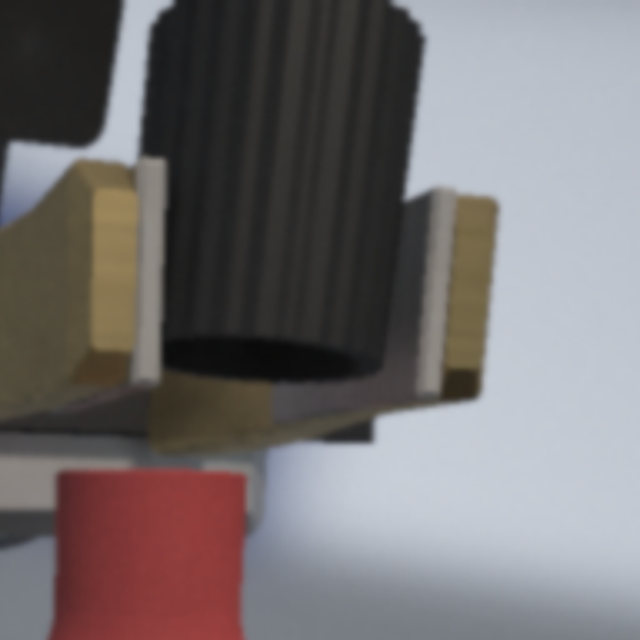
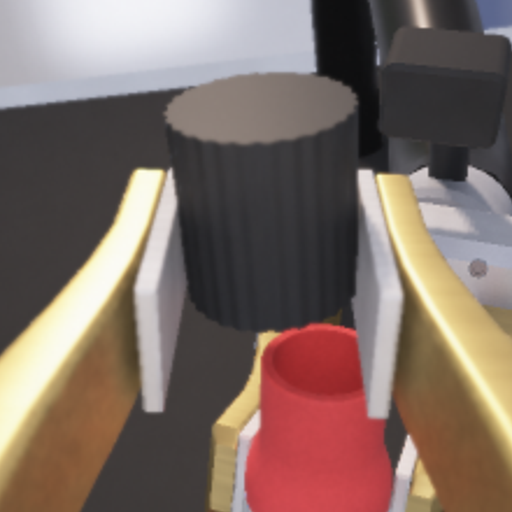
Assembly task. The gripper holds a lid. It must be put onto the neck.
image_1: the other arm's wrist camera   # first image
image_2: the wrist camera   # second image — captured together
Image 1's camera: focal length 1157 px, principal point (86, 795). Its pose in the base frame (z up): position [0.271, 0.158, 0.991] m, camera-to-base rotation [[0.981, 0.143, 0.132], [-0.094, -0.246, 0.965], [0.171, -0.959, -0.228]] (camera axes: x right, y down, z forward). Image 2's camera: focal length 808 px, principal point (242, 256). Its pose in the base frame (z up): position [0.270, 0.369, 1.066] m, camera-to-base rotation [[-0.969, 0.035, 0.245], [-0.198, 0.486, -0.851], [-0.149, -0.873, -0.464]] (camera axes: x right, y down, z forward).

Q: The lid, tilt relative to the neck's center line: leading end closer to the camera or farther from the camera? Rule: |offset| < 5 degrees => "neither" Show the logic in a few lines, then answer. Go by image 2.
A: If it were straight, the lid would be seen about 58° from end-on
It's seen about 57° from end-on
Its tail end leans 58 - 57 = 1° closer to the camera, so its leading end points farther from the camera
Final answer: neither
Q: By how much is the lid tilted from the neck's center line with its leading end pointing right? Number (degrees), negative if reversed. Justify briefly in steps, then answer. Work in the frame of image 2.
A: Leading end at (272, 281)
20 mm back along its center line: (263, 154)
If it were straight, that would be at (276, 152)
The difference has a component of 12.0 px left
At about 7.63 px/mm, that's 12.0 / 7.63 = 1.6 mm
Its tail end leans asin(1.6 / 20) = 5° that way, so its leading end points right
Final answer: 5
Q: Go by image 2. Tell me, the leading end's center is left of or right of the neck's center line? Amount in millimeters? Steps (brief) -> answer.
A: Leading end at (272, 281), neck at (325, 360)
Gap along the axis ≈ 10.2 mm
Pushed straight on, it lands at (271, 339)
Its miss has a component of 55.1 px left
Scale that way ≈ 6.81 px/mm
Offset = 55.1 / 6.81 = 8.1 mm
Final answer: Left, 8.1 mm
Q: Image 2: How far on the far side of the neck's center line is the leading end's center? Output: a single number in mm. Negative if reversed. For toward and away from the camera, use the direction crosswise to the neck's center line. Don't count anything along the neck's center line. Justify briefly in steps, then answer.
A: Image 2: leading end at (272, 281), neck at (325, 360)
Image 1: leading end at (250, 360), neck at (151, 472)
Let g be the gap along the axis, d the offset away from image 2's camera, and s the offset to the right in image 2
s ≈ -8.1 mm
In image 2 it looks 10.6 mm out along the axis: 0.8 g + 0.6 d + 0.03 s = 10.6
In image 1 it looks 10.2 mm out along the axis: 1.0 g + 0.03 d + 0.01 s = 10.2
Solving: g = 10.1 mm, d = 4.5 mm
Final answer: 4.5
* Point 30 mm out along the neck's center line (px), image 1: (160, 134)
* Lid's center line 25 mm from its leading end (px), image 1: (282, 68)
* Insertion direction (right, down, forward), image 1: [-0.02, 0.97, 0.24]
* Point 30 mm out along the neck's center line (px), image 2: (338, 169)
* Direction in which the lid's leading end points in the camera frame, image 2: [0.08, 0.85, 0.52]
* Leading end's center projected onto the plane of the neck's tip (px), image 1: (244, 473)
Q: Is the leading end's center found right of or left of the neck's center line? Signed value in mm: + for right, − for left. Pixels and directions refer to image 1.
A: 9.0
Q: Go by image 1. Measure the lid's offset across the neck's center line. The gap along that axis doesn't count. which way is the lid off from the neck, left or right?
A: right
